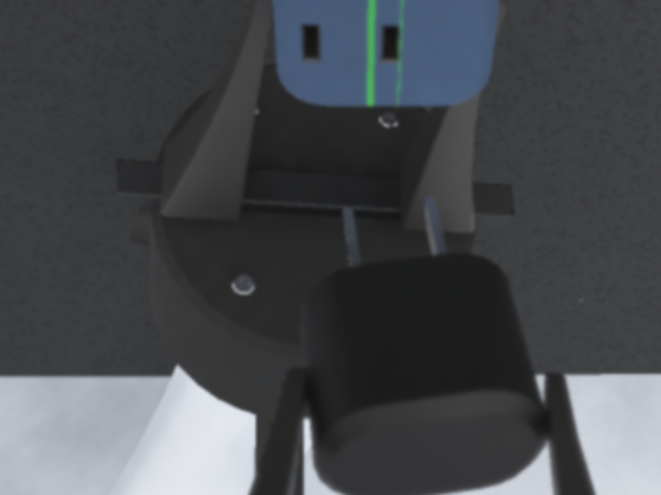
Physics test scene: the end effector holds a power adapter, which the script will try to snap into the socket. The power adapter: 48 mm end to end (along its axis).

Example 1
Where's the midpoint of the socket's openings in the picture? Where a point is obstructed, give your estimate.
[350, 44]

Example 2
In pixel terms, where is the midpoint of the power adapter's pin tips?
[389, 216]

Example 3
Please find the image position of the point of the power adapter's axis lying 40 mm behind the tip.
[425, 411]

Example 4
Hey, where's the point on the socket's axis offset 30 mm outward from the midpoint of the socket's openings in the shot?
[352, 180]

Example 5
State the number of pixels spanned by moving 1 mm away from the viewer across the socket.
4.8

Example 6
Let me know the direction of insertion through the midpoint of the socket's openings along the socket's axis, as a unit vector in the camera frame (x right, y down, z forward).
[-0.06, -0.76, 0.64]

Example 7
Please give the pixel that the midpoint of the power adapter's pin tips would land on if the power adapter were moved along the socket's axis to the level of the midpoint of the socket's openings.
[385, 101]

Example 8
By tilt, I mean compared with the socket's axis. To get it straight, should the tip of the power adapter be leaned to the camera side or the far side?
Lean it 9° to the camera side.

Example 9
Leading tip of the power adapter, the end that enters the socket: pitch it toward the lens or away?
Toward the lens

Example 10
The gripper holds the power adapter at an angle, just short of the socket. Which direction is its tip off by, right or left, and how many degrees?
Left, 5 degrees

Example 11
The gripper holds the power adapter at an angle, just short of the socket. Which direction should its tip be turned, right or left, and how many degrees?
Right, 5 degrees

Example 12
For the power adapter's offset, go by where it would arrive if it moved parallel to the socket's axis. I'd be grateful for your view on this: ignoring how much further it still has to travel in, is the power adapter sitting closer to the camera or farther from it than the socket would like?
farther

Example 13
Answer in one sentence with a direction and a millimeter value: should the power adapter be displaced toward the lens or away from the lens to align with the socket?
It should be displaced 12.8 mm toward the lens.

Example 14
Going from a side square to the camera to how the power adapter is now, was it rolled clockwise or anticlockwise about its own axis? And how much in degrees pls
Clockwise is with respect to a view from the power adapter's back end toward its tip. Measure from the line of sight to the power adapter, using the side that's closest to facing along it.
Clockwise, 4 degrees

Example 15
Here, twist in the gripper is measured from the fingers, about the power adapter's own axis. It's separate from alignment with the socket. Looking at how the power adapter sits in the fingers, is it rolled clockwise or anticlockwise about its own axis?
Anticlockwise

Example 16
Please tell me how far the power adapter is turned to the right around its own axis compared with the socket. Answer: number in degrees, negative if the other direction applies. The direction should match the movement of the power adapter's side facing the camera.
-5

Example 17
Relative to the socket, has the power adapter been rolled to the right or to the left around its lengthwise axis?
Left

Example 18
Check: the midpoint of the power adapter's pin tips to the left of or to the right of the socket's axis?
Right

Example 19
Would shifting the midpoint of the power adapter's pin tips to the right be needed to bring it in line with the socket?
No

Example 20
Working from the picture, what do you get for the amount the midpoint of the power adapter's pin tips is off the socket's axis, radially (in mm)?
13.9 mm
